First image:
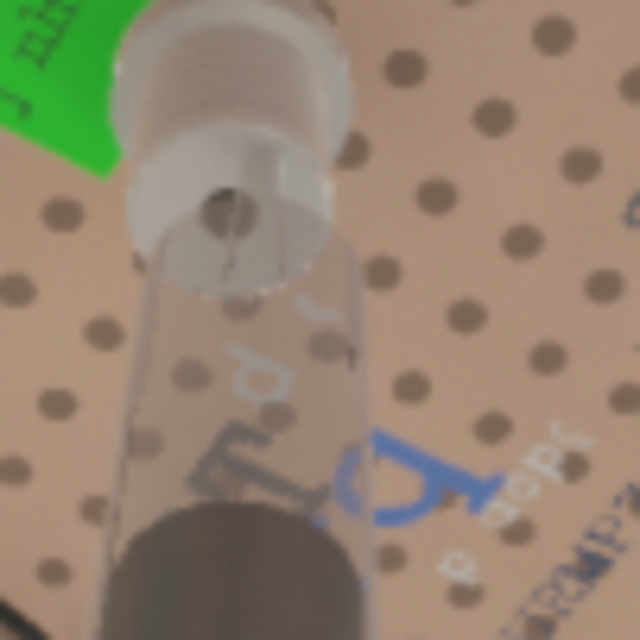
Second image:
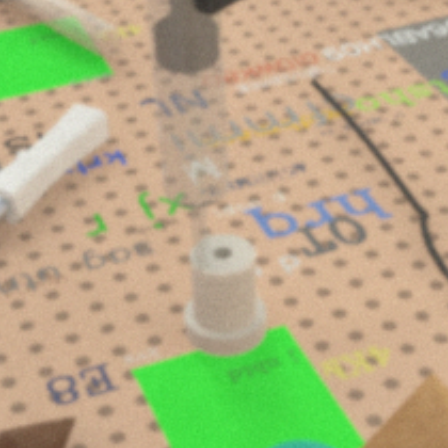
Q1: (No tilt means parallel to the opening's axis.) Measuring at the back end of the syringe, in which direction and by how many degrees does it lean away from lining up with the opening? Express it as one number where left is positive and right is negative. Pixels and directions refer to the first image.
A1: +1.8°
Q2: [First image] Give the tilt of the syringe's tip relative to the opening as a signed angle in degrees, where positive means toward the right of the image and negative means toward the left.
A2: +1.8°
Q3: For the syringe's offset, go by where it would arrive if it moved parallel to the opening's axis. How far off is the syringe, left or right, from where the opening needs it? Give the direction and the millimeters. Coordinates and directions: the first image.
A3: 2.2 mm right
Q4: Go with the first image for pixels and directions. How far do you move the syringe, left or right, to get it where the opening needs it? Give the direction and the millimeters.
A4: 2.2 mm left
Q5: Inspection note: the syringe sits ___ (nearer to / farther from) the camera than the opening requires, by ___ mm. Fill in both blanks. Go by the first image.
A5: Nearer to, 4.5 mm
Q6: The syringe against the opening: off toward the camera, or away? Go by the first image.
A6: toward the camera
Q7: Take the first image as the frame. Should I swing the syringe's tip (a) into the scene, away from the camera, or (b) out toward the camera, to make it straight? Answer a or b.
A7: b
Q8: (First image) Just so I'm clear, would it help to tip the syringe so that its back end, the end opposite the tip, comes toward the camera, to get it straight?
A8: No
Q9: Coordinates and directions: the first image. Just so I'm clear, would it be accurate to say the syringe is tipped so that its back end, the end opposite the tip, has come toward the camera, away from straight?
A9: Yes
